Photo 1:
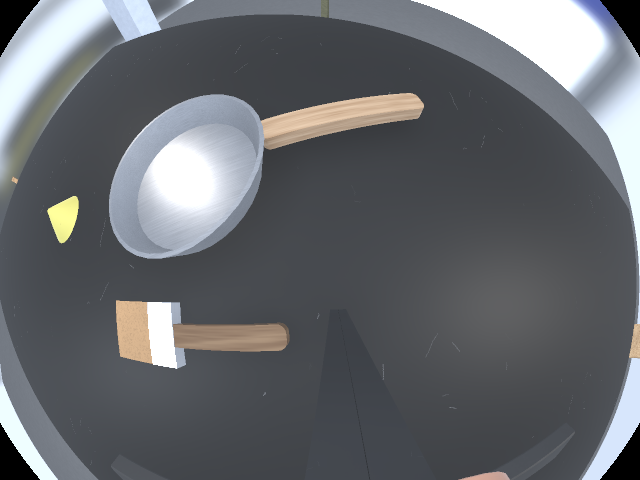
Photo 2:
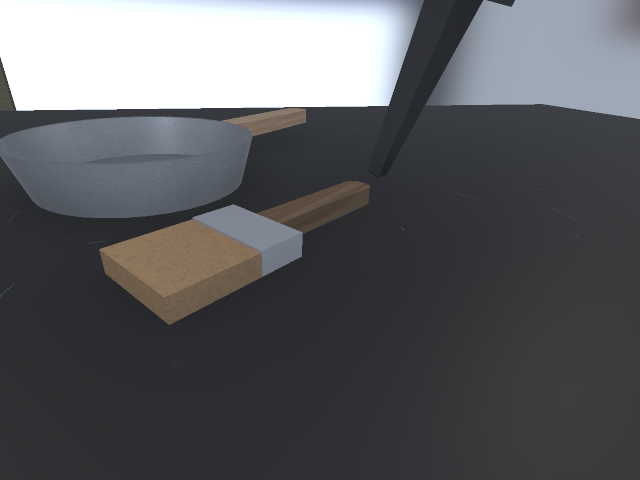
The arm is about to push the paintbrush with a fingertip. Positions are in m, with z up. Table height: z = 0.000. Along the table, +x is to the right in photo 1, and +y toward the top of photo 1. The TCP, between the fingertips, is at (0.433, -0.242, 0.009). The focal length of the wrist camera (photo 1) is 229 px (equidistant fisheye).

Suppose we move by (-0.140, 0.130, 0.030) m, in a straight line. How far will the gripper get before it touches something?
About 0.088 m

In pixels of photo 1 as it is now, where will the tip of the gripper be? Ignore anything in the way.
(167, 141)
